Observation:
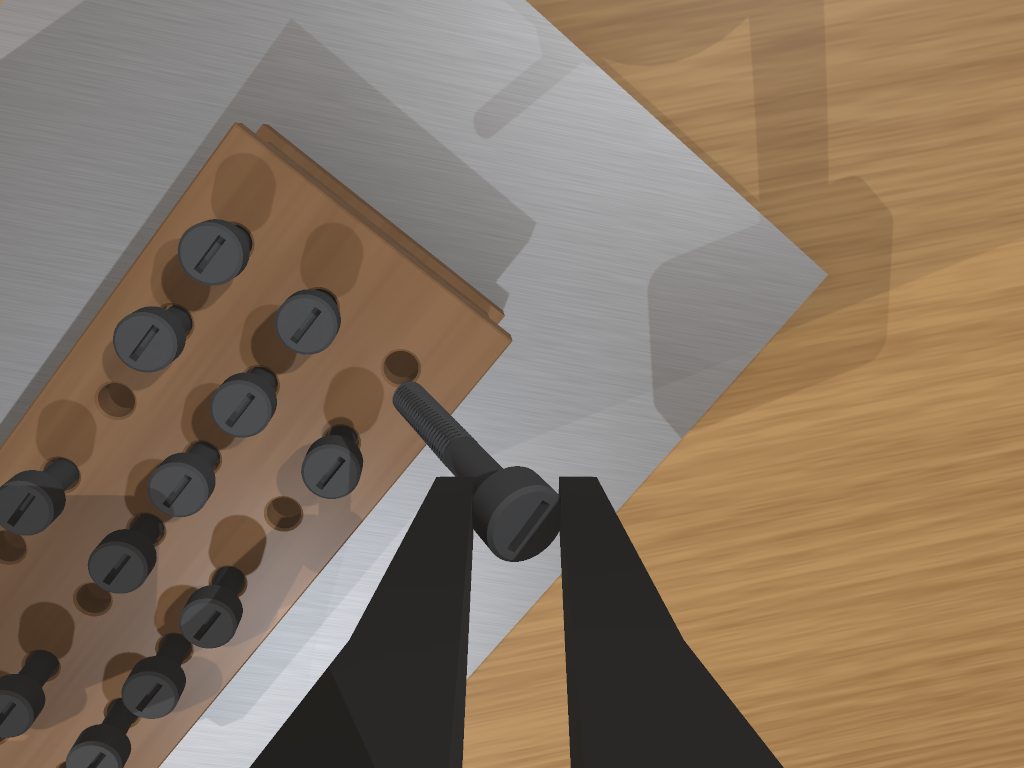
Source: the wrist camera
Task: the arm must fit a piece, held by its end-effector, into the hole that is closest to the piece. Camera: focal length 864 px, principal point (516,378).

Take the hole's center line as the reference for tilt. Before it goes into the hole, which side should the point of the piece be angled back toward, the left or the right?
It should be angled back toward the right.

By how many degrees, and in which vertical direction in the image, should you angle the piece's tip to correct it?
8° down

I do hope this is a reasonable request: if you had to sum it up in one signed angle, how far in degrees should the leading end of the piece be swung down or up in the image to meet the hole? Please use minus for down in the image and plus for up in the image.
-8°

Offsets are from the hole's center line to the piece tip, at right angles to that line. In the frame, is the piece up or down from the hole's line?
It's up from the line in the frame.

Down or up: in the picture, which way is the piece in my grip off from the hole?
up

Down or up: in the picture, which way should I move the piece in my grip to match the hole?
down

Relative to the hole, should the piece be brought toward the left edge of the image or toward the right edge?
It should be brought toward the left edge.
